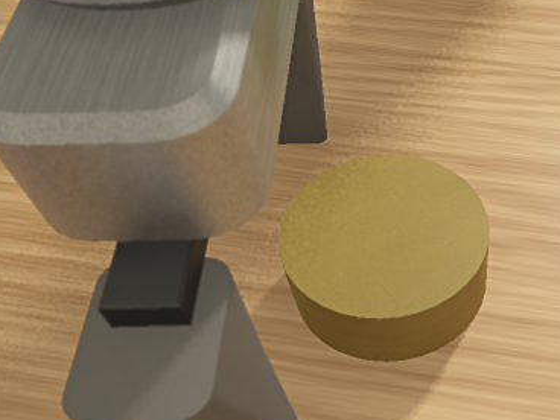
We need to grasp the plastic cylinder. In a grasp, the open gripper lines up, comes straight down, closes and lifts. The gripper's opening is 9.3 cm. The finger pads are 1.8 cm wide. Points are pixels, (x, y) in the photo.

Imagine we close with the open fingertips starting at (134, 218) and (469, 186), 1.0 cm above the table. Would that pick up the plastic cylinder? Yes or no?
No
